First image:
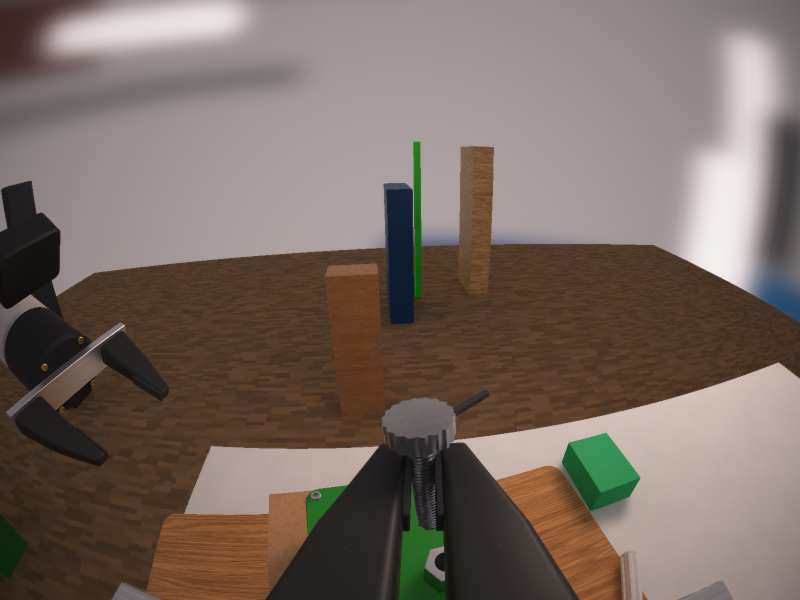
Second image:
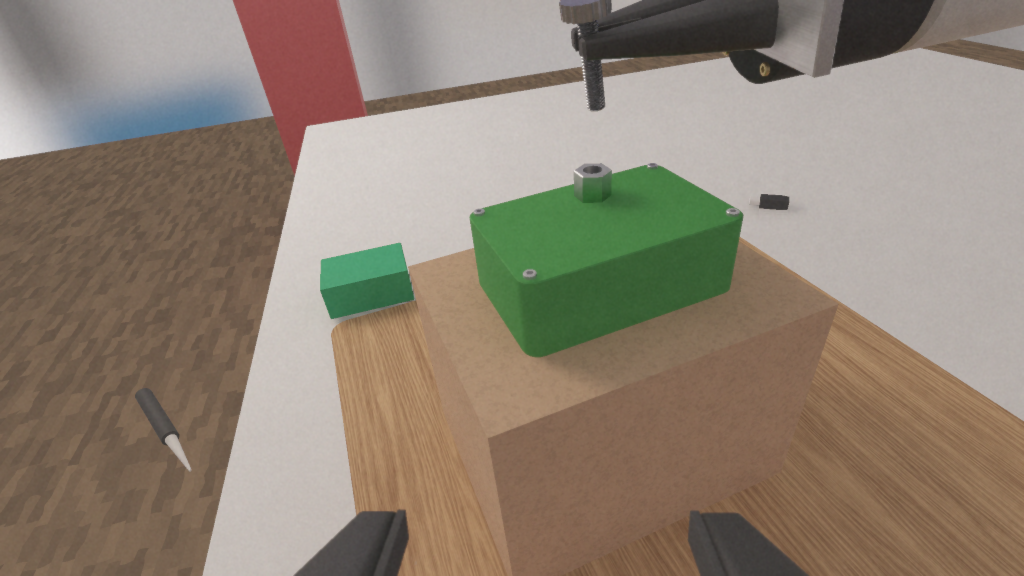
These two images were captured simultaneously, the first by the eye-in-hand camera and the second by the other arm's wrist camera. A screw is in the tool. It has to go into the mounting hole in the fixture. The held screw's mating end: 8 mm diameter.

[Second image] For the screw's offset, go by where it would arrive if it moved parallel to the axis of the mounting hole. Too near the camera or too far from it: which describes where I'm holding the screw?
Too near the camera.
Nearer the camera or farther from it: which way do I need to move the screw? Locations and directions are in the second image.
Farther from it.
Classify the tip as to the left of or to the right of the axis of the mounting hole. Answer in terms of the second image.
right
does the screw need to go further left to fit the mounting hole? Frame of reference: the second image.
yes
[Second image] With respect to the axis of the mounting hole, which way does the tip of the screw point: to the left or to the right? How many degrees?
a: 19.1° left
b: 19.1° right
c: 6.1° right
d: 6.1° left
c
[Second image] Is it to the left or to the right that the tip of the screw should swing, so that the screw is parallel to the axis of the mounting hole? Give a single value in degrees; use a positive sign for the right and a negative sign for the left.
-6.1
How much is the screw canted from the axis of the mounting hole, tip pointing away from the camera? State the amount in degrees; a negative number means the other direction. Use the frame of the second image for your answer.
7.2
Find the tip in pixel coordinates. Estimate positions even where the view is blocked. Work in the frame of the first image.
(429, 521)
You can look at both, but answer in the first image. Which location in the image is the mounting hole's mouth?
(446, 561)
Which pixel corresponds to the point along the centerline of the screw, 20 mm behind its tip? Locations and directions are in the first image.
(425, 479)
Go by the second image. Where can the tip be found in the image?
(596, 107)
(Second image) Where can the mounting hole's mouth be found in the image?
(592, 169)
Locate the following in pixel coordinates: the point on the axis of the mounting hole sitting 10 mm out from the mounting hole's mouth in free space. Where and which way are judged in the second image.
(592, 149)
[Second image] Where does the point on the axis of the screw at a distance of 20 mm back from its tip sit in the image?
(591, 59)
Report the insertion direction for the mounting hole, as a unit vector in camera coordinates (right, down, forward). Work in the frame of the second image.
[0.09, 0.80, 0.59]
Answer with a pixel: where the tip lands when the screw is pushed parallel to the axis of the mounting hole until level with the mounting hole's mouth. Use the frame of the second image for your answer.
(596, 176)
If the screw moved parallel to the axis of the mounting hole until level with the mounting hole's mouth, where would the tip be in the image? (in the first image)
(426, 561)
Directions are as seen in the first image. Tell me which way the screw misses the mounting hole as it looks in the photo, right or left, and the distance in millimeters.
Left, 7.6 millimeters
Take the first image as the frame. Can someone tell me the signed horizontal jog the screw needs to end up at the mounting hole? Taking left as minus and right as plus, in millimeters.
+7.6 mm
